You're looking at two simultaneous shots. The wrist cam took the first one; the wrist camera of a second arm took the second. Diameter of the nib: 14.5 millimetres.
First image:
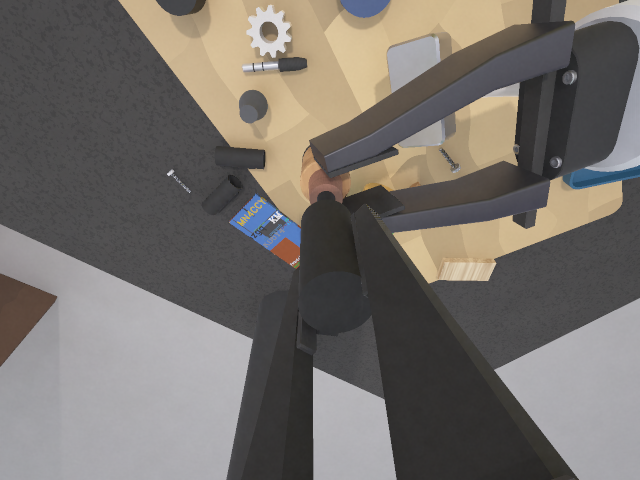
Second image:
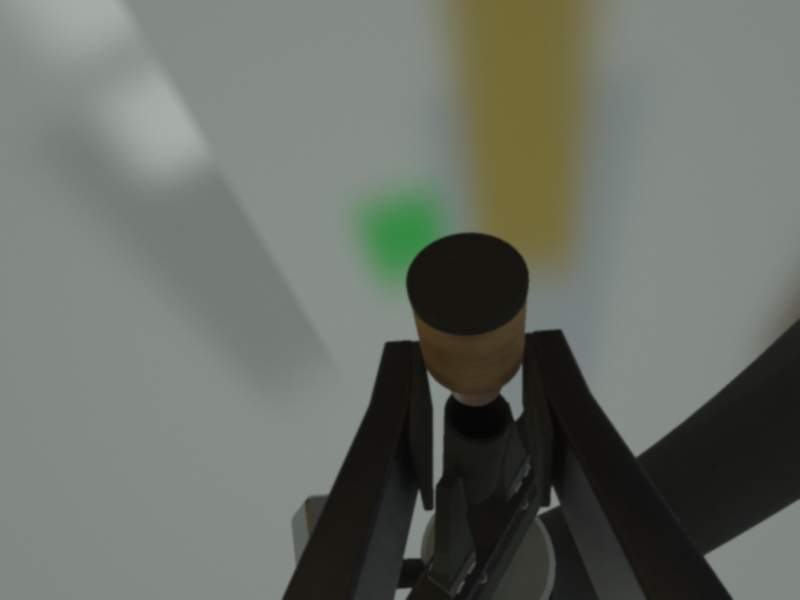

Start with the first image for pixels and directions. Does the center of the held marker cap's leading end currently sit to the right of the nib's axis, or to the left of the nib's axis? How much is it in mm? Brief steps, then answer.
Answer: Leading end at (326, 223), nib at (326, 210)
Gap along the axis ≈ 9.1 mm
Pushed straight on, it lands at (326, 210)
Its miss has a component of 0.3 px left
Scale that way ≈ 2.71 px/mm
Offset = 0.3 / 2.71 = 0.1 mm
Final answer: 0.1 mm left
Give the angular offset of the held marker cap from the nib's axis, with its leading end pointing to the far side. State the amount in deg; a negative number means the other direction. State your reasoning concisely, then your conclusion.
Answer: If it were straight, the held marker cap would be seen about 31° from end-on
It's seen about 25° from end-on
Its tail end leans 31 - 25 = 6° to the near side, so its leading end points to the far side
Final answer: 6
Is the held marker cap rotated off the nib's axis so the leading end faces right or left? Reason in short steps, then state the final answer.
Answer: Leading end at (326, 223)
30 mm back along its center line: (332, 271)
If it were straight, that would be at (328, 281)
The difference has a component of 4.2 px right
At about 3.74 px/mm, that's 4.2 / 3.74 = 1.1 mm
Its tail end leans asin(1.1 / 30) = 2° that way, so its leading end points left
Final answer: Left
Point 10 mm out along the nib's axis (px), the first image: (327, 225)
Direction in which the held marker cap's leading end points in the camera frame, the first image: [-0.04, -0.47, 0.88]
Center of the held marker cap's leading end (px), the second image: (477, 412)
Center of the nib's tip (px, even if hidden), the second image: (476, 397)
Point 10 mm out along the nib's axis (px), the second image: (478, 414)
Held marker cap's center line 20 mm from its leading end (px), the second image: (473, 445)
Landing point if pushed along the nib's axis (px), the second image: (476, 397)
